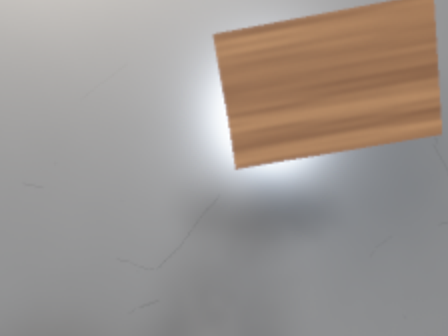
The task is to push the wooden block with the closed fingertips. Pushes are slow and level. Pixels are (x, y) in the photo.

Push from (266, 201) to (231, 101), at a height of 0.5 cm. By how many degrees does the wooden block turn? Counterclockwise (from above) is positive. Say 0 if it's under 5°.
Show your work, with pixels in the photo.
In the photo, it goes mostly up.
The center of mass is at (320, 89). Projected to the push's height, it's at (314, 92).
The push's line passes left of the center of mass.
Pushing up, left of the center of mass, turns it clockwise.
Answer: -37
